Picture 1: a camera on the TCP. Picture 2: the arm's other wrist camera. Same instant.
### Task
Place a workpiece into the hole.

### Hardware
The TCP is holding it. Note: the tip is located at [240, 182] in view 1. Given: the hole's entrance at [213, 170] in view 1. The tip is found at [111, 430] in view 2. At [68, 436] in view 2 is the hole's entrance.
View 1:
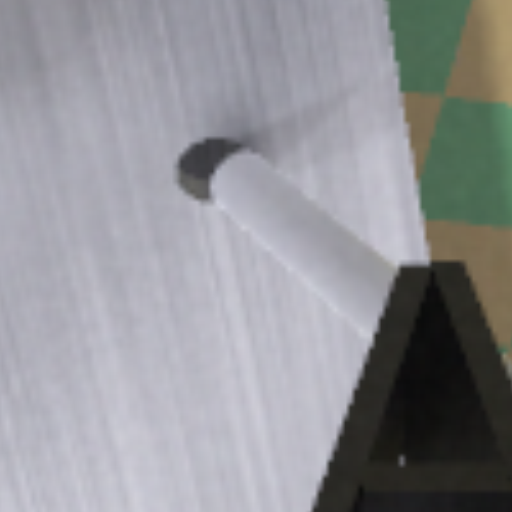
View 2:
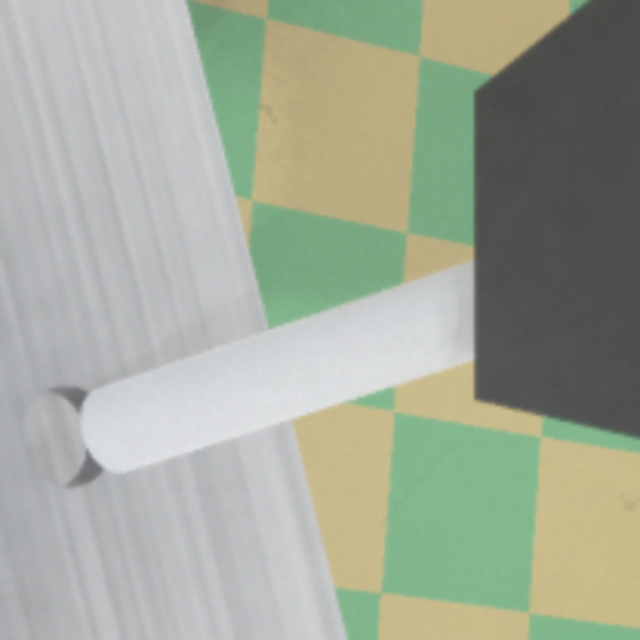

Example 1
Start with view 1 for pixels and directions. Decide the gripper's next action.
Swing the workpiece's tail end 19.3 degrees left and 4.4 degrees away from the camera, pivoting on its tip. Shift the workpiece 2 mm left. Then slide it straight in.
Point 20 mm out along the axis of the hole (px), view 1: [259, 348]
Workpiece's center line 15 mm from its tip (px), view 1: [348, 274]
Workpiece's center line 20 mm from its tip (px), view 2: [411, 330]
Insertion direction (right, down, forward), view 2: [-0.59, 0.07, 0.80]
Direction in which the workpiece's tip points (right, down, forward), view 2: [-0.79, 0.23, 0.57]
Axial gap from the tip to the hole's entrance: 2 mm
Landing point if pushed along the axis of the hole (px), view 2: [95, 433]
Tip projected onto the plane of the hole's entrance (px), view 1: [236, 167]
